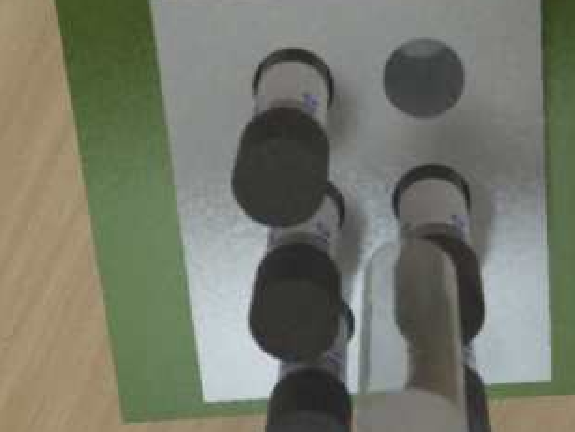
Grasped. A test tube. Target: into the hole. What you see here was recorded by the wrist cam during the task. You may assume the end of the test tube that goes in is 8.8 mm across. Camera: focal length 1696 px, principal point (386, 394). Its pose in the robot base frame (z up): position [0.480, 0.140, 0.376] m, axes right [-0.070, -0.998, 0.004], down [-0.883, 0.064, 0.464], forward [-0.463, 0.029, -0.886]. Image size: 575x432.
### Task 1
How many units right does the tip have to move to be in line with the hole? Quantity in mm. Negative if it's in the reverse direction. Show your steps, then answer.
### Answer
Tip at (409, 275), hole at (423, 78)
Gap along the axis ≈ 63.1 mm
Pushed straight in, it lands at (401, 76)
Its miss has a component of 22.2 px left
Scale that way ≈ 7.85 px/mm
Offset = 22.2 / 7.85 = 2.8 mm
Final answer: 2.8

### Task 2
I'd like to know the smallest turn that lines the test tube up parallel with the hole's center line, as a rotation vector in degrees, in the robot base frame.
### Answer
[1, 1, 0]

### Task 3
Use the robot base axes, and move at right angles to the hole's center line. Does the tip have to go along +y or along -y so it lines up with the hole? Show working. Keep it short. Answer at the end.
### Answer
Move right ≈ 2.8 mm, along [0.00, -1.00, 0.00]
Move to the far side ≈ 0.5 mm, along [-1.00, 0.00, 0.00]
y: 2.8 × -1.0 + 0.5 × 0.0 = -2.8 mm
Final answer: -y

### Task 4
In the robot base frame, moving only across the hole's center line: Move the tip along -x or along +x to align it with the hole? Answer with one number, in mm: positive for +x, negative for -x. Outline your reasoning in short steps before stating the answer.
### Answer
Move right ≈ 2.8 mm, along [0.00, -1.00, 0.00]
Move to the far side ≈ 0.5 mm, along [-1.00, 0.00, 0.00]
x: 2.8 × 0.0 + 0.5 × -1.0 = -0.5 mm
Final answer: -0.5

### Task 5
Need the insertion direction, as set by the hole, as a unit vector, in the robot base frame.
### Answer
[0.00, 0.00, -1.00]

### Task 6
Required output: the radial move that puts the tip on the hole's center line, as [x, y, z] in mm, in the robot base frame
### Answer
[-0.6, -2.8, 0.0]

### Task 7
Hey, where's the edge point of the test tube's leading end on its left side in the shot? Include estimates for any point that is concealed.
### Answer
(368, 278)

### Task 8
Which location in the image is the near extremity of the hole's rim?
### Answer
(421, 38)

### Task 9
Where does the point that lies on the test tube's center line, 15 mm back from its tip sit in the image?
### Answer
(410, 348)

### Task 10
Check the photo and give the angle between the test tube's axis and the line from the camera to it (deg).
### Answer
25

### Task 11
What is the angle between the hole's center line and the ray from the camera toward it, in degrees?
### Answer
17

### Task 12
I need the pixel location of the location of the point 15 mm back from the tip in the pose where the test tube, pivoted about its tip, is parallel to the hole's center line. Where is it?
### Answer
(412, 345)

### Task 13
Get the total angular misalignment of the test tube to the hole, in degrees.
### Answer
1
